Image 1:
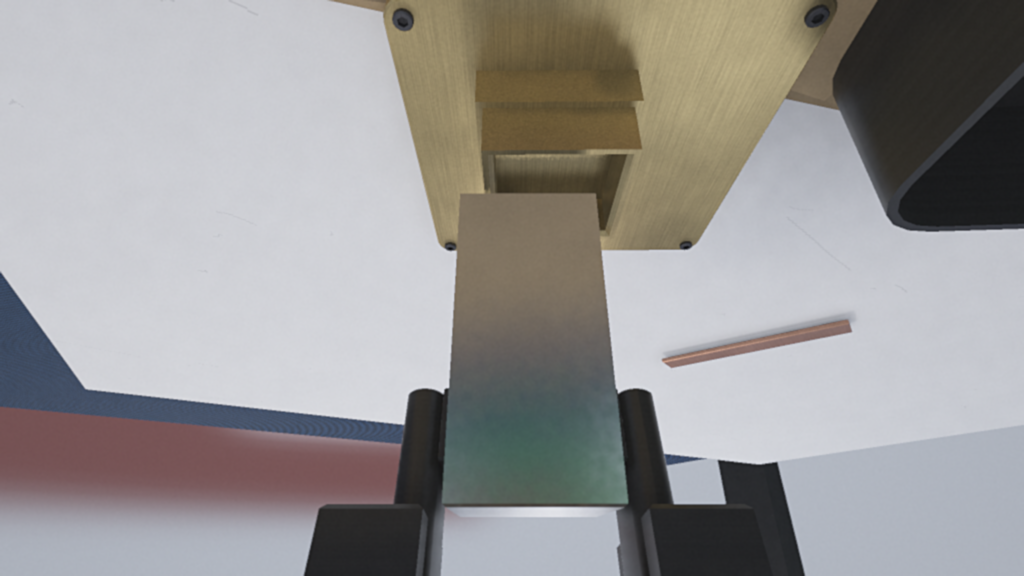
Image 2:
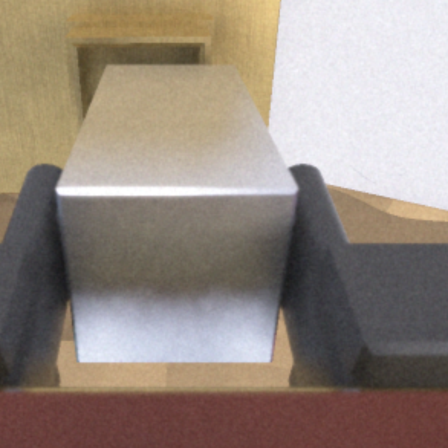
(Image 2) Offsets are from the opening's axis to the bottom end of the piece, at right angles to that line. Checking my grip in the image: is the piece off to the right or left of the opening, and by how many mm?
Right, 9.1 mm
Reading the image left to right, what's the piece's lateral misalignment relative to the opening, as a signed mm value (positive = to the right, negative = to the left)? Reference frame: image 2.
+9.1 mm
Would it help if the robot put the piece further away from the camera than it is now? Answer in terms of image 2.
No
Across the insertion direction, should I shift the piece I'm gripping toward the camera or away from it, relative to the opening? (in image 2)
I should shift it toward the camera.
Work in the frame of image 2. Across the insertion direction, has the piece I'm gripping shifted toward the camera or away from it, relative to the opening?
It has shifted away from the camera.
